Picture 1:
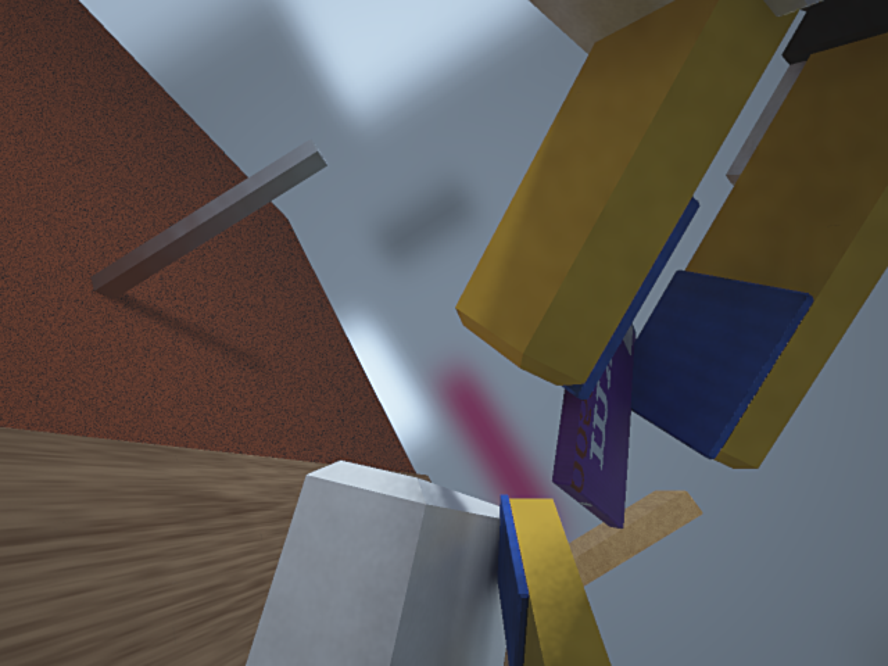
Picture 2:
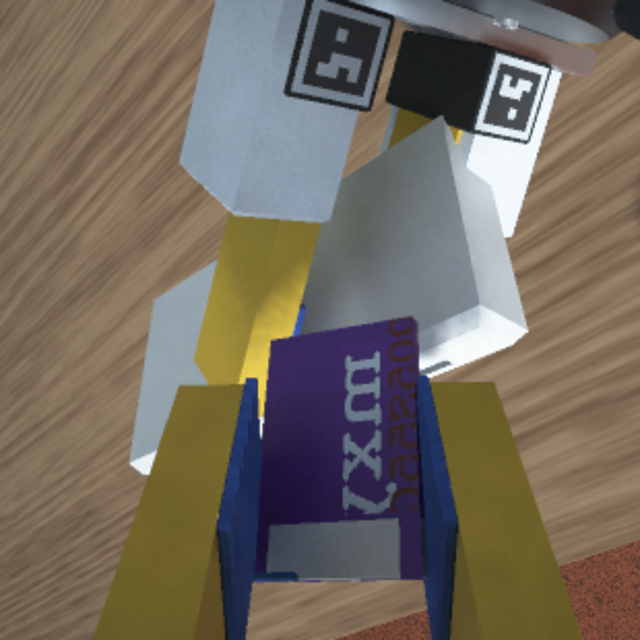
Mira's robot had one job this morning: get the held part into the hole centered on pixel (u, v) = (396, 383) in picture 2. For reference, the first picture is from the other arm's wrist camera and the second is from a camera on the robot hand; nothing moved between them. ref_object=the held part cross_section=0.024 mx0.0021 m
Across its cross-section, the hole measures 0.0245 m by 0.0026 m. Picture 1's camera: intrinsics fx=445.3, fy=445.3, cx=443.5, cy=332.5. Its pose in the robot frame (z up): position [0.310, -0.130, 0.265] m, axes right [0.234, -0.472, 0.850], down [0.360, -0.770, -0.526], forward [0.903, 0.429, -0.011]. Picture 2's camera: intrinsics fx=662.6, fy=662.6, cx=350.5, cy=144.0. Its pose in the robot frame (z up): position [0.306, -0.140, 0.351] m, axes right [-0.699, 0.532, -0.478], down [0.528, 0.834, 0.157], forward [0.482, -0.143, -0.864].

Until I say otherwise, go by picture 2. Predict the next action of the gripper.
Tilt the held part's rear end 5° right and 4° toward the camera, pivoting on its leading end. Roll it 17° counterclockwise, as seen from its rear end. Move the held part 8.5 mm right and 25.9 mm away from the camera. Then guide it straight in.
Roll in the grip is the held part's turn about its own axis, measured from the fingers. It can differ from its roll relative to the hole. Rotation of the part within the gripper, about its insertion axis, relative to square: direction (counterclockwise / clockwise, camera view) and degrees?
counterclockwise, 27°
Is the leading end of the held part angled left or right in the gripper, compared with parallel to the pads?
right
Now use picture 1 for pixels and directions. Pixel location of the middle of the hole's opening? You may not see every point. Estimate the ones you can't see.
(423, 484)
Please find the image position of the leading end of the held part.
(592, 509)
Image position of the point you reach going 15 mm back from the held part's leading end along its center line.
(603, 395)
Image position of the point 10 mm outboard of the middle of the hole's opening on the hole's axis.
(437, 423)
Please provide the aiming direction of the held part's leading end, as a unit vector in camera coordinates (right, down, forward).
[-0.24, 0.87, -0.44]
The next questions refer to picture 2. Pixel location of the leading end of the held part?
(341, 330)
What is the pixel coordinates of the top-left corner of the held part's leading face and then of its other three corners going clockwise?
(270, 339), (412, 315), (417, 320), (277, 344)
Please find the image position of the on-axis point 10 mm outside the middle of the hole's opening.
(402, 440)
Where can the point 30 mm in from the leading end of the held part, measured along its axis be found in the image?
(334, 561)
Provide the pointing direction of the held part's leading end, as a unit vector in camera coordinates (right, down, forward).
[0.02, -0.79, 0.61]
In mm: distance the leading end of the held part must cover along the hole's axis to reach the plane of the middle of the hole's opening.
1.4 mm
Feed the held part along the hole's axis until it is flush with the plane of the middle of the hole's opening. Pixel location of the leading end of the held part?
(341, 322)
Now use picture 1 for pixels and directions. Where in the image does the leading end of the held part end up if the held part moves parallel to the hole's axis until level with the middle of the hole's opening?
(591, 521)
